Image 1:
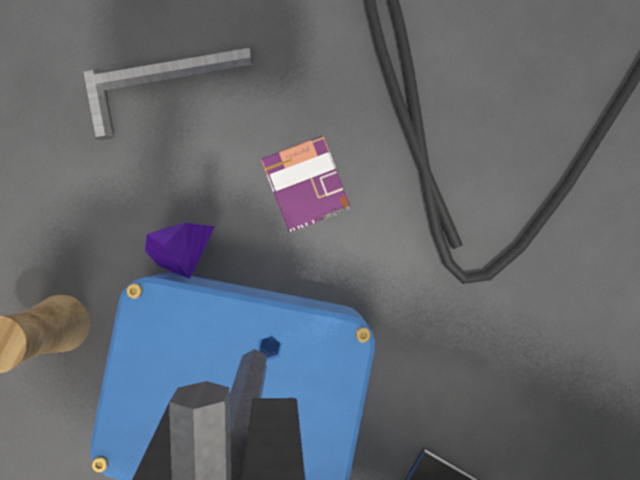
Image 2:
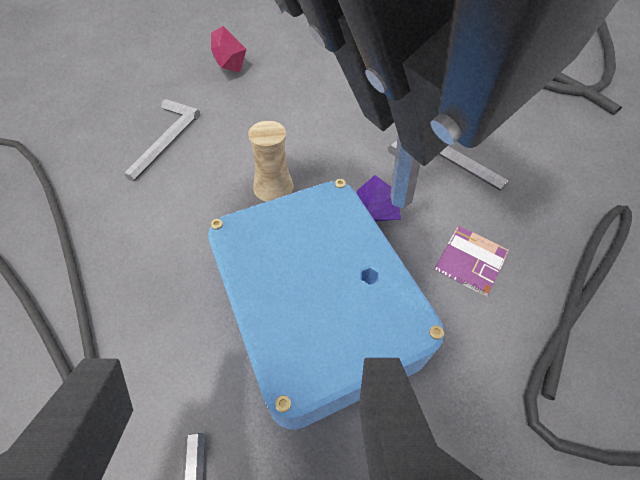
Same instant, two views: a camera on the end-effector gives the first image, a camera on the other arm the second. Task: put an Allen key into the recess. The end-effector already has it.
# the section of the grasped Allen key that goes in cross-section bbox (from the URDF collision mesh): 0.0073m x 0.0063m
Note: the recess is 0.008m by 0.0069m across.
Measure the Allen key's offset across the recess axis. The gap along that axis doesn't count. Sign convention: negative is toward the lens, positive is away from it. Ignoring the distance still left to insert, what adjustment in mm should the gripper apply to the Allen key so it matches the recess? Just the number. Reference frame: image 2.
-5.2
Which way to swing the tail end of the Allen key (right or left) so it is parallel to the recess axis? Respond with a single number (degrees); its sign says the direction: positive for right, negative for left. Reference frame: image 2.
4
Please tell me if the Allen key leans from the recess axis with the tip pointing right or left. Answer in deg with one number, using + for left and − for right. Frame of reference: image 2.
-4
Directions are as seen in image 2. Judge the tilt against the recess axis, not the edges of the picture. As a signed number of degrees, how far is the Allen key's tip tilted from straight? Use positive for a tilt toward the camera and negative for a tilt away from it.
-7°
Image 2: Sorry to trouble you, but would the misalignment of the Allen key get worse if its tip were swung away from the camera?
Yes
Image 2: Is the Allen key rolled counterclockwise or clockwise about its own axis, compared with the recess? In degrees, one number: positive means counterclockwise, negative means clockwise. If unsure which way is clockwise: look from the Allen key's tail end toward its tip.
11
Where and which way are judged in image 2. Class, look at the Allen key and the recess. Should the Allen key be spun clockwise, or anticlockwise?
clockwise
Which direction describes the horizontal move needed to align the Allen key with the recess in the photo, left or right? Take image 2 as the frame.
Left
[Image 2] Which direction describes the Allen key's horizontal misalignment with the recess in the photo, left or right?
Right
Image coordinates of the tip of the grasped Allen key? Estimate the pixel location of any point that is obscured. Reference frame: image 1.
[254, 361]
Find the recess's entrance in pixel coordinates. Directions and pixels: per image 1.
[269, 347]
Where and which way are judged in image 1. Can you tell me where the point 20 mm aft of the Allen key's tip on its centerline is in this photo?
[245, 397]
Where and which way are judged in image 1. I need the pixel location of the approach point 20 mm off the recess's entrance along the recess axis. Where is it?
[264, 361]
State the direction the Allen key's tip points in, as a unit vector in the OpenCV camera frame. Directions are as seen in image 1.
[-0.04, -0.15, 0.99]
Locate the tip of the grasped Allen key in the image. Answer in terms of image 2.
[401, 199]
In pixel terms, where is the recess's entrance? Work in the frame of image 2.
[370, 275]
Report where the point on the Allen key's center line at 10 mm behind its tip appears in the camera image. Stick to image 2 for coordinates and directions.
[404, 180]
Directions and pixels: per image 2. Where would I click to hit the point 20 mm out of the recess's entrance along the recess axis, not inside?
[377, 248]
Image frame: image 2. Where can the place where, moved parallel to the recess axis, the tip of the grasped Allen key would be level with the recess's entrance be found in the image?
[380, 267]
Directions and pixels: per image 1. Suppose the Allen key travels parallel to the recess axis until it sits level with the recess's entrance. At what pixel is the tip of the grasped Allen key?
[268, 330]
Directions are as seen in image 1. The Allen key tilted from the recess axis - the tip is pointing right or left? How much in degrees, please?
1° left
